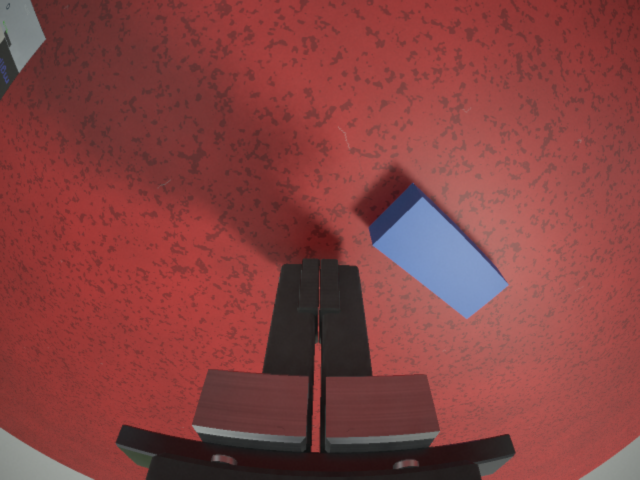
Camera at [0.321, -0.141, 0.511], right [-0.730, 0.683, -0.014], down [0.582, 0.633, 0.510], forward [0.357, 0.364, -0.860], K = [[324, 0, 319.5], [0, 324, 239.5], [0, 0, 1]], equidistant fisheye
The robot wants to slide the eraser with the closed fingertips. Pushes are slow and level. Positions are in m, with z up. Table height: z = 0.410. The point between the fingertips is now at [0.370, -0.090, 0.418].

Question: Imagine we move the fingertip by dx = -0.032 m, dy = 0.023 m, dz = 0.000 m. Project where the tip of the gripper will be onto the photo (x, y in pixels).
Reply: [427, 263]

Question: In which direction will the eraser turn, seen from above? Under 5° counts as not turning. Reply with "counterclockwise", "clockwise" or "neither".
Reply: clockwise
